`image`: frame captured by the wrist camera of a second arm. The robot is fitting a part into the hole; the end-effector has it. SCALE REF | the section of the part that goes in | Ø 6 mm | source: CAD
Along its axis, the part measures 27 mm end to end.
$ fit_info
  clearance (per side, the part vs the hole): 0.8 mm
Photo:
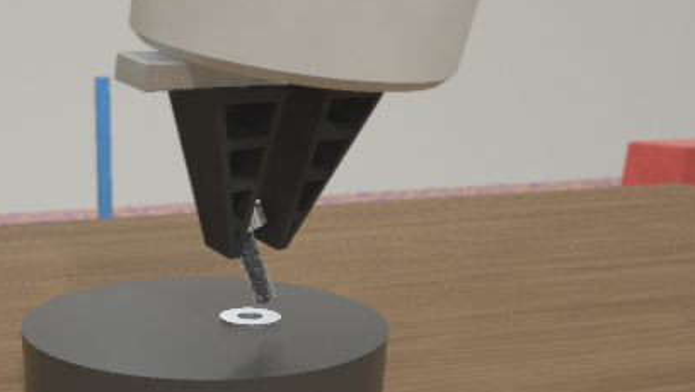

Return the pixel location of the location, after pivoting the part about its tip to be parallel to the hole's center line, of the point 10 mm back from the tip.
(267, 265)

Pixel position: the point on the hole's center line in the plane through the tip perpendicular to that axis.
(251, 292)

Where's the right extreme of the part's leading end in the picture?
(276, 298)

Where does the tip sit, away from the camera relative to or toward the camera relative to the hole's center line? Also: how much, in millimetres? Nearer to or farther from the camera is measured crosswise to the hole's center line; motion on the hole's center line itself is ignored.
10.3 mm toward

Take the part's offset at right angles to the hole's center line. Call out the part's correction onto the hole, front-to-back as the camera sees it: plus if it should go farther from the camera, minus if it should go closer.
+10.3 mm

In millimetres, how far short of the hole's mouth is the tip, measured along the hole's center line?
7.0 mm

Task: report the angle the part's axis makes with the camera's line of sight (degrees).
75

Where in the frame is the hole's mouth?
(250, 315)

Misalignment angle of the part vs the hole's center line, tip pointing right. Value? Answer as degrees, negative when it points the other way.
21

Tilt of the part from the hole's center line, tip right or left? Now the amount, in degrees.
21 degrees right

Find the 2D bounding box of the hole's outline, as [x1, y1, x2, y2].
[237, 312, 263, 319]

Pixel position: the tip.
(266, 301)

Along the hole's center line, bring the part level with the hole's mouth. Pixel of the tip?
(265, 326)
